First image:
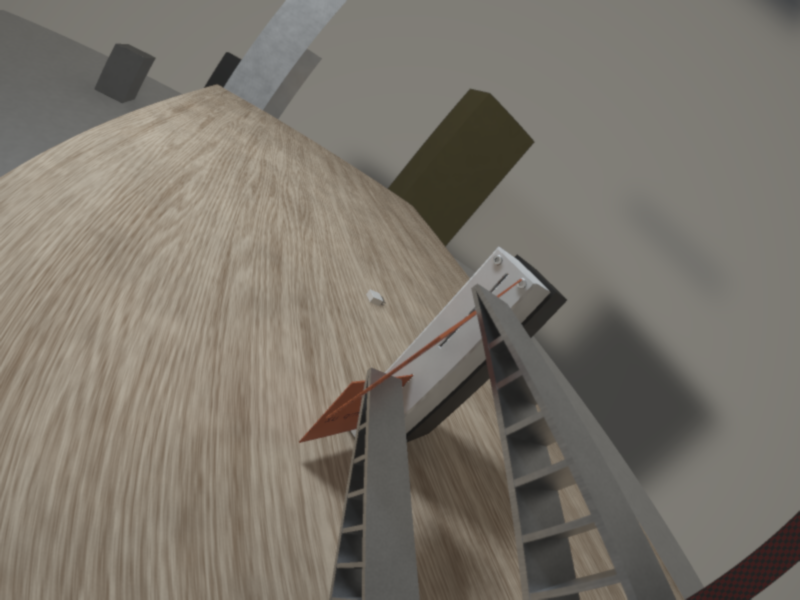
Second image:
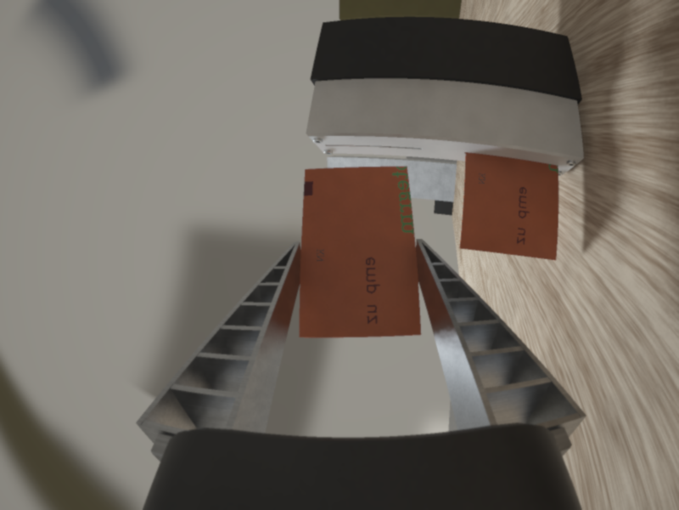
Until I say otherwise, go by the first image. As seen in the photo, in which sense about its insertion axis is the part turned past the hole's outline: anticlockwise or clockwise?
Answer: clockwise

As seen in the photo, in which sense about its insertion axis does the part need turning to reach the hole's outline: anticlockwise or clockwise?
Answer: anticlockwise

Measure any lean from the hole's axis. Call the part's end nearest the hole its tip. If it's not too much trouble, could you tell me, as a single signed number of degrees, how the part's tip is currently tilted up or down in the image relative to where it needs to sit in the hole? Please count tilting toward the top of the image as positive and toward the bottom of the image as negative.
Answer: +17.3°

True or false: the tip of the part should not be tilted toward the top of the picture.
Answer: True

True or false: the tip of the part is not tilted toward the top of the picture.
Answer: False

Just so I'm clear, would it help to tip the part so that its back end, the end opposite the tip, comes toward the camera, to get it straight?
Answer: No

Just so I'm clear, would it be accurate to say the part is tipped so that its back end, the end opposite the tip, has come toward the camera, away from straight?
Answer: Yes

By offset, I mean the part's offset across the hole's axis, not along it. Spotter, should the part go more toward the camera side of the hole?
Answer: No

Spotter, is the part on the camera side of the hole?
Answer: Yes
